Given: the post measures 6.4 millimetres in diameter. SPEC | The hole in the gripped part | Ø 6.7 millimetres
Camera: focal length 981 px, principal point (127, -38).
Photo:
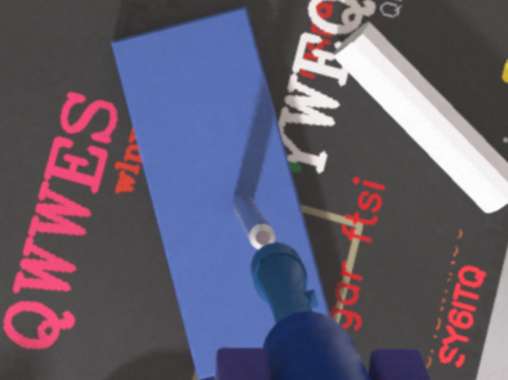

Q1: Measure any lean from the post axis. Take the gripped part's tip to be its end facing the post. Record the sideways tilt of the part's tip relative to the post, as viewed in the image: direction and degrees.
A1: Right, 2°
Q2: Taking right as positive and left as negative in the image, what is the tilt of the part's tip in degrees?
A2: 2°
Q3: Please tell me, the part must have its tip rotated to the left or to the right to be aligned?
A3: To the left.
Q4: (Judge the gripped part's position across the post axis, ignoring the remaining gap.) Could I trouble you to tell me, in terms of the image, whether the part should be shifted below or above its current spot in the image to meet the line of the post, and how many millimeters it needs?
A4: Above, 1 mm
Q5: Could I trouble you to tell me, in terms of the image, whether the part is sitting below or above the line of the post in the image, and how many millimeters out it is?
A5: Below, 1 mm
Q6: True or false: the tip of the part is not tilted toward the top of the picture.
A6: False
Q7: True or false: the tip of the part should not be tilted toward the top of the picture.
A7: True
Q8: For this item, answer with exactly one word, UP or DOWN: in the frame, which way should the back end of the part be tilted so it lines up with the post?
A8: UP
